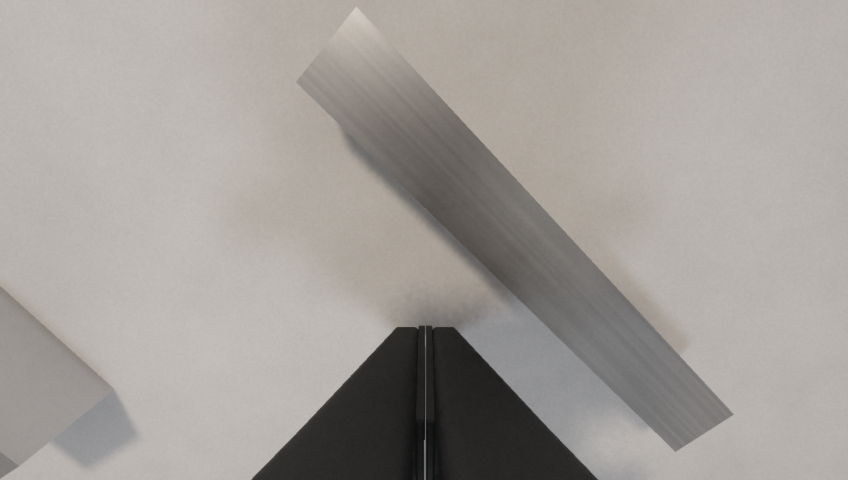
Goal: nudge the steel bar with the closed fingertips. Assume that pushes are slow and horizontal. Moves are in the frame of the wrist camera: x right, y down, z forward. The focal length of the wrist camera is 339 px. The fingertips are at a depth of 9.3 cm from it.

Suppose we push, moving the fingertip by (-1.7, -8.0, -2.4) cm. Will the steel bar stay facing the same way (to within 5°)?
No

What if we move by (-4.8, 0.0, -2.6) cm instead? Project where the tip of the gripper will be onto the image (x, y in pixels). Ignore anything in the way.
(183, 397)

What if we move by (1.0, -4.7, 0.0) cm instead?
(462, 180)

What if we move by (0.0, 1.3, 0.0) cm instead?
(425, 401)

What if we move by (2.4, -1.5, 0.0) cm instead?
(513, 298)
